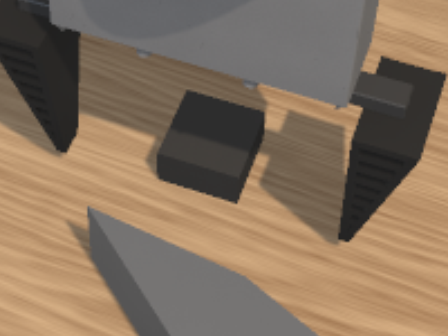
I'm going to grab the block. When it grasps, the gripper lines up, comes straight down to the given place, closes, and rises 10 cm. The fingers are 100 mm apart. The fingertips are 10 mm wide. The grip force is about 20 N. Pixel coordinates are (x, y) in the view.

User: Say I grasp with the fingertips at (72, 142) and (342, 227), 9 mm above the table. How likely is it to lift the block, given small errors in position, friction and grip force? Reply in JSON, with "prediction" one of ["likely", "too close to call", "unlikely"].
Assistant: {"prediction": "too close to call"}
